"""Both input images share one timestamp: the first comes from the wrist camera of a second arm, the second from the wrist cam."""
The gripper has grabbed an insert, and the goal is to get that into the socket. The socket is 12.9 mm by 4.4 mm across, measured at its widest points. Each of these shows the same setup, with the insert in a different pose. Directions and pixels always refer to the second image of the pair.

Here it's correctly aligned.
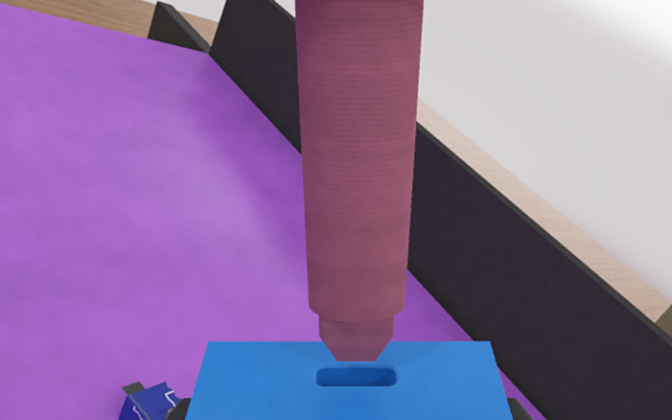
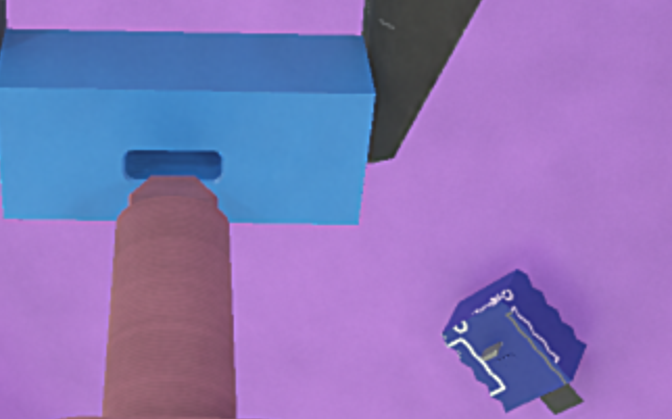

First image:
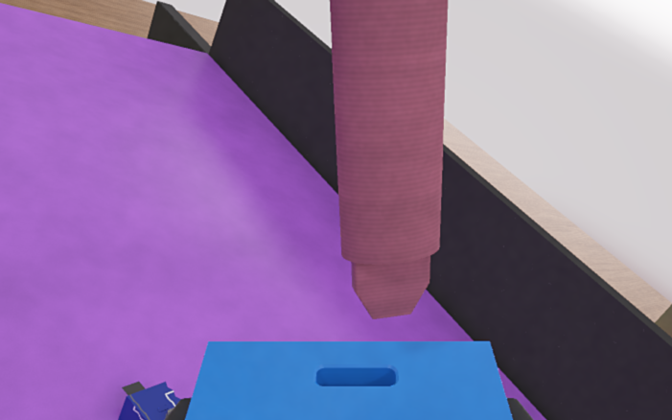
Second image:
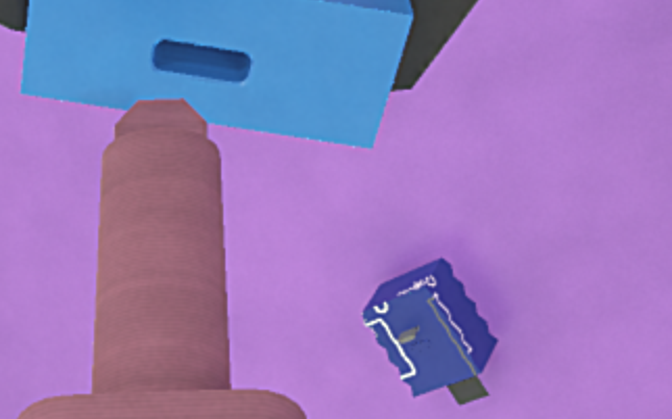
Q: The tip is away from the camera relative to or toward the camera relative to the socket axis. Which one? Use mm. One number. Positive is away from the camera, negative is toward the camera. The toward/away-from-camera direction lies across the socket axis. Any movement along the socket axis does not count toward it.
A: -1

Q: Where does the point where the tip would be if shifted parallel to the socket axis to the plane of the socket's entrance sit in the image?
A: (162, 58)

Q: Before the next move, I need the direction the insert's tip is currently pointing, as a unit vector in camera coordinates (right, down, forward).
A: [-0.01, -0.77, 0.64]

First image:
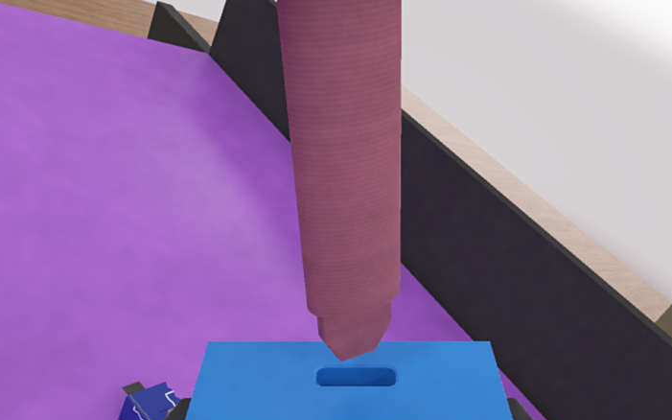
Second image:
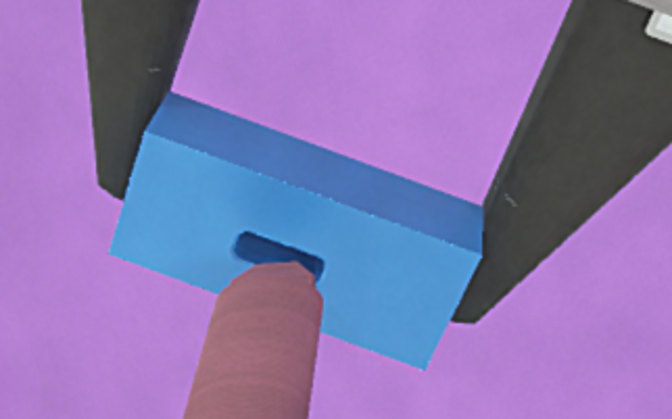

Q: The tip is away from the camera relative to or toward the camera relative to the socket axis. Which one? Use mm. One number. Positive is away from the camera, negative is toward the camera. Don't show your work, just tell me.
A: -2

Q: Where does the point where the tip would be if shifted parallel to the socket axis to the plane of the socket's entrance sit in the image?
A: (282, 249)

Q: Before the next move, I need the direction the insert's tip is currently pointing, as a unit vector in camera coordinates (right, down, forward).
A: [0.16, -0.56, 0.81]

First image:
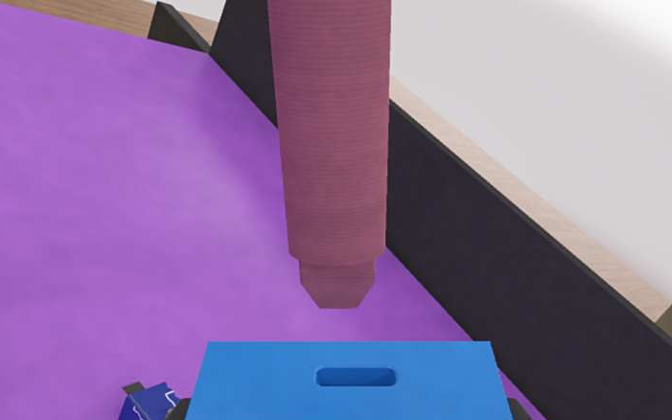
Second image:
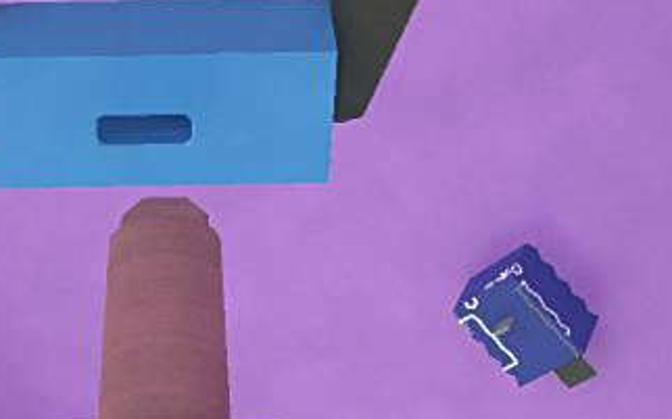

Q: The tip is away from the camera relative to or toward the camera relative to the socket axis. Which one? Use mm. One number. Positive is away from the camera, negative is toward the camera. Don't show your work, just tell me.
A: 4

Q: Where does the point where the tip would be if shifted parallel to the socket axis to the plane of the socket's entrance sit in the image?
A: (165, 160)

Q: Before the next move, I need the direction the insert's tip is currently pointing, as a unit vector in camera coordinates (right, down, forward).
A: [0.00, -0.65, 0.76]
